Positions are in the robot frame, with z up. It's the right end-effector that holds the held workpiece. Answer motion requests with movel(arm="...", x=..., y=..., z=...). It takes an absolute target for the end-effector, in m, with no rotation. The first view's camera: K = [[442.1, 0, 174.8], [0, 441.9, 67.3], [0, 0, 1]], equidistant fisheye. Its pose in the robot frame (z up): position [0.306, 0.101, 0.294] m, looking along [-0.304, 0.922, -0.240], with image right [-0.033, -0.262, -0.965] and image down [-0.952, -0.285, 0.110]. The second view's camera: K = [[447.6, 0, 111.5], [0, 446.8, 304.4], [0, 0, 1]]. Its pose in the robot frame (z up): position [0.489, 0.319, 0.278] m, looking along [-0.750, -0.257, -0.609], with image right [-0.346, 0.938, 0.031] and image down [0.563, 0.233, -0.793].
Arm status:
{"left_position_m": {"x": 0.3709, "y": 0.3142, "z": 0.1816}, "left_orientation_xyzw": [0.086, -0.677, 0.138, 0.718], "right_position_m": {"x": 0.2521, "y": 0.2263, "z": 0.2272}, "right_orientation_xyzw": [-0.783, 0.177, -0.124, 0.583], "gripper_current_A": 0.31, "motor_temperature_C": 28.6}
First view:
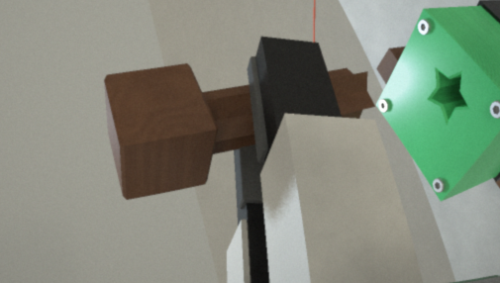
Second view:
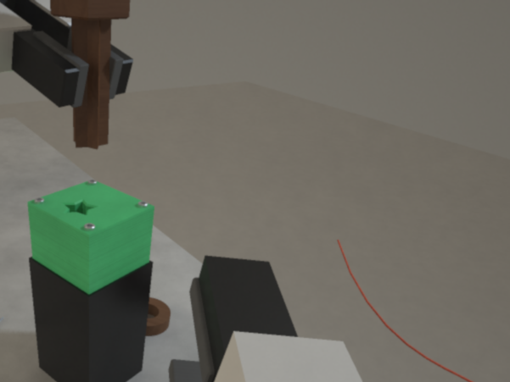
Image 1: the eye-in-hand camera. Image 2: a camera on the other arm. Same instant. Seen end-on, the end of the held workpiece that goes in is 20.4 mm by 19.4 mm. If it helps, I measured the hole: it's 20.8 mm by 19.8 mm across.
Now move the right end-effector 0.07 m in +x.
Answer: movel(arm="right", x=0.3221, y=0.2263, z=0.2272)
